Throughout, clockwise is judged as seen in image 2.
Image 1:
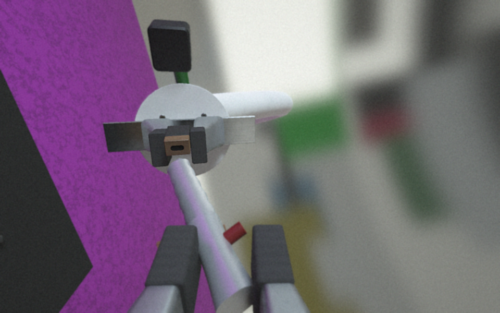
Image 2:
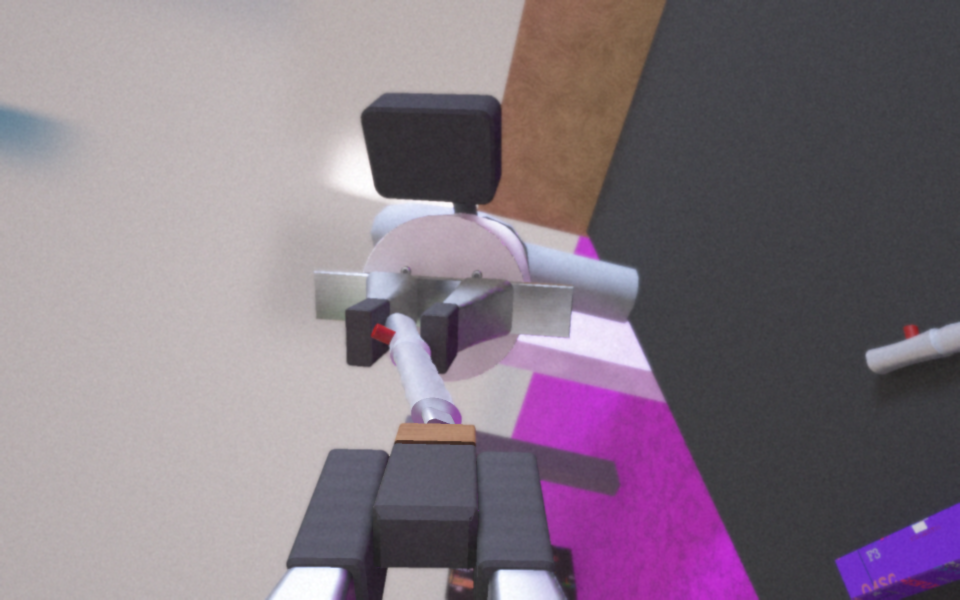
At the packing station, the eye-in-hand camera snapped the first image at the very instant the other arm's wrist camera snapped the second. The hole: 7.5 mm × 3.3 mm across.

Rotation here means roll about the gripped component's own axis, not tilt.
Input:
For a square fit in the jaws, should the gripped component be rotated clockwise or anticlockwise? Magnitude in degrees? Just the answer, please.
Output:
Anticlockwise, 26°
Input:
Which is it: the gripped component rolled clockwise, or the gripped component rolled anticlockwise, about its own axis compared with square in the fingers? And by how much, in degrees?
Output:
Clockwise, 26°
